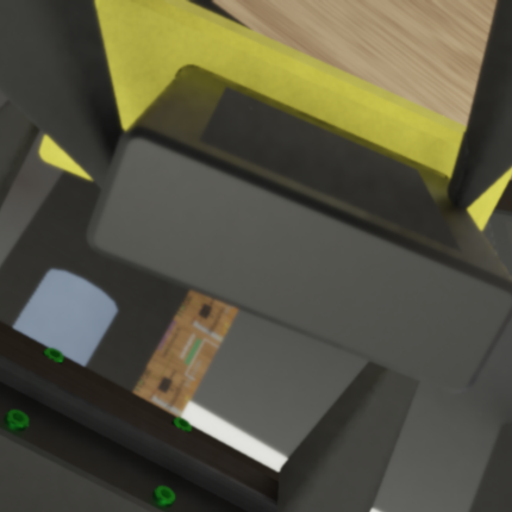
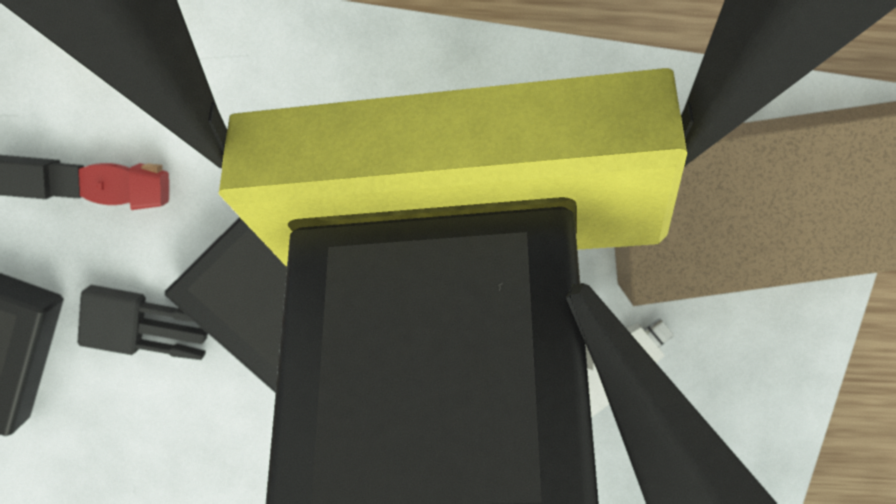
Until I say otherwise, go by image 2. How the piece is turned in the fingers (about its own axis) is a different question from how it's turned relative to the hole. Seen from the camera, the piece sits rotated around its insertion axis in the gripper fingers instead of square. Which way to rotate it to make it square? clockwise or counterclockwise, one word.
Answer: counterclockwise
